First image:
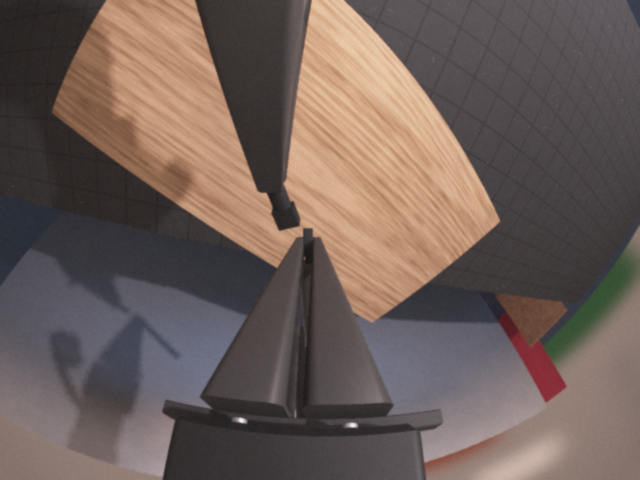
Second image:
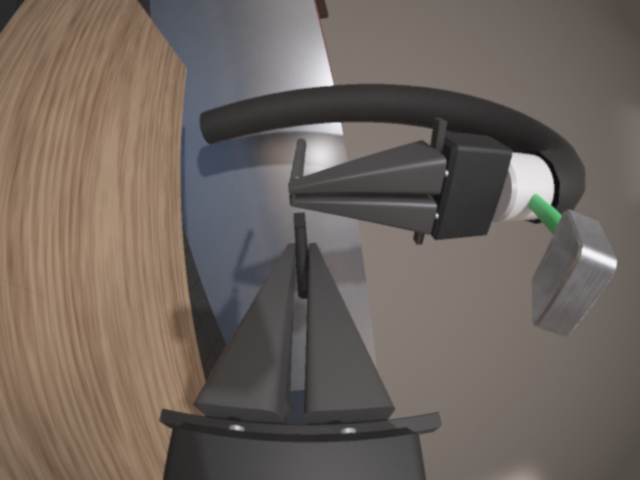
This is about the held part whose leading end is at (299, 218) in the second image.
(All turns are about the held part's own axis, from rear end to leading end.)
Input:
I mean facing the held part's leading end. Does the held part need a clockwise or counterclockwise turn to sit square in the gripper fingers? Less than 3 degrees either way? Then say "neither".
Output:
neither

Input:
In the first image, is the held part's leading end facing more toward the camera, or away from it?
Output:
away

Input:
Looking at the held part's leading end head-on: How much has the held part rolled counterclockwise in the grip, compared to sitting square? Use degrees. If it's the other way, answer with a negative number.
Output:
+1
